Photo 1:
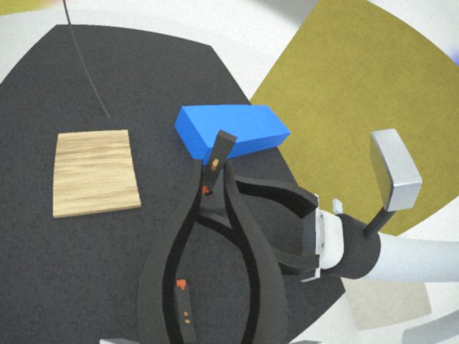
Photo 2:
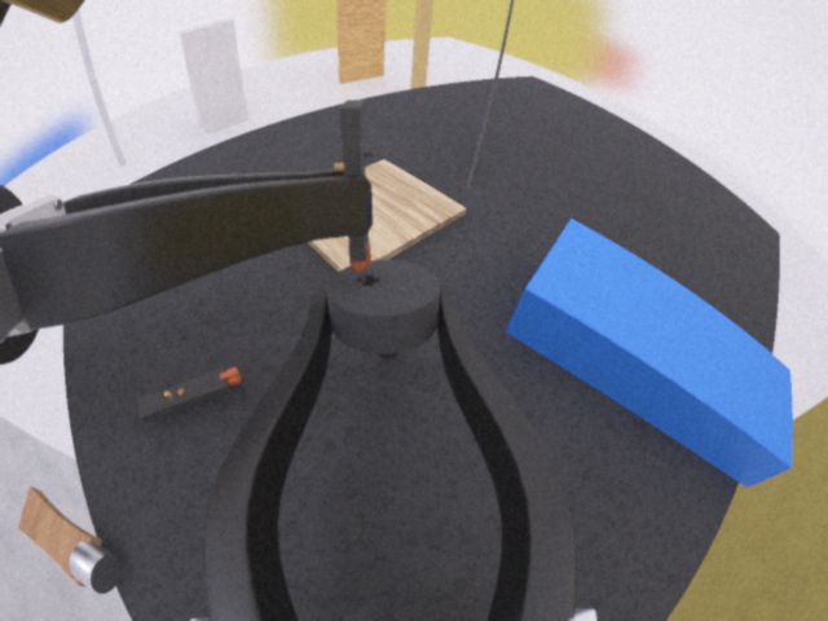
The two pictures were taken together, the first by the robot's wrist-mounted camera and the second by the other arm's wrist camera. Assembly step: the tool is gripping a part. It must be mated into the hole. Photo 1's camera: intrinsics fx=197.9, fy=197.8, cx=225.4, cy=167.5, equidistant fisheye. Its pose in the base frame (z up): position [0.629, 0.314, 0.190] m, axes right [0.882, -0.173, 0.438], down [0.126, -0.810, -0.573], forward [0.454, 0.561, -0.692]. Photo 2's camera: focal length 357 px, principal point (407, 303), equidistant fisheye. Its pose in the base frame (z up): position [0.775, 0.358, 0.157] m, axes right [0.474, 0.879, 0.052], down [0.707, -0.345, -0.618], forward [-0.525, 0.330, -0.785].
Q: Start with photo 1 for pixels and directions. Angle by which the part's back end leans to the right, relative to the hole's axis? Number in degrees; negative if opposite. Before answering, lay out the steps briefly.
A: Tip at (204, 189)
50 mm back along its center line: (223, 146)
If it were straight, that would be at (207, 141)
The difference has a component of 15.9 px to the right
At about 1.61 px/mm, that's 15.9 / 1.61 = 9.9 mm
Its back end leans asin(9.9 / 50) = 11° that way, so its tip points to the left
Final answer: 11
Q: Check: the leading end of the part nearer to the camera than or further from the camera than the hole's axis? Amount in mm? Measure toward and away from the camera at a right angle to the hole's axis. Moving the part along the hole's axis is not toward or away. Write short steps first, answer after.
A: Photo 1: tip at (204, 189), hole at (207, 192)
Photo 2: tip at (360, 264), hole at (368, 280)
Let g be the gap along the axis, d the offset away from photo 1's camera, and s the offset to the right in photo 1
s ≈ -2.9 mm
In photo 1 it looks 1.4 mm out along the axis: 0.59 g + 0.81 d + 0.01 s = 1.4
In photo 2 it looks 5.9 mm out along the axis: 0.88 g + 0.09 d - 0.47 s = 5.9
Solving: g = 5.4 mm, d = -2.2 mm
Final answer: 2.2 mm nearer
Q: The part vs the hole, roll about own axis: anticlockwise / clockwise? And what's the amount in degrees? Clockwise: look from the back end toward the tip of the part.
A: 4° clockwise
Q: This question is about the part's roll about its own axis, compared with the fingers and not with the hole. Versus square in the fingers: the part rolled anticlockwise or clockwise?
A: Clockwise
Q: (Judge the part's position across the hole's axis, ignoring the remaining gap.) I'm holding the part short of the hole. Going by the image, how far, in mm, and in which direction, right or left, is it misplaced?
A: 2.9 mm, left
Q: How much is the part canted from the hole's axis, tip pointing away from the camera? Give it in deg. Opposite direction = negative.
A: 2
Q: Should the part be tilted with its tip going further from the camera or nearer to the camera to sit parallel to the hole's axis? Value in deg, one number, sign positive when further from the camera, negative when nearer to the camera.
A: -2
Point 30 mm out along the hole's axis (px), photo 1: (209, 167)
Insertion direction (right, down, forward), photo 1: [-0.12, 0.68, 0.72]
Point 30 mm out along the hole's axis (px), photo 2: (365, 202)
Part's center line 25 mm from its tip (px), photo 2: (357, 205)
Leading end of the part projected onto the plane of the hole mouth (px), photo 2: (361, 277)
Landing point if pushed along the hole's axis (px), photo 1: (204, 193)
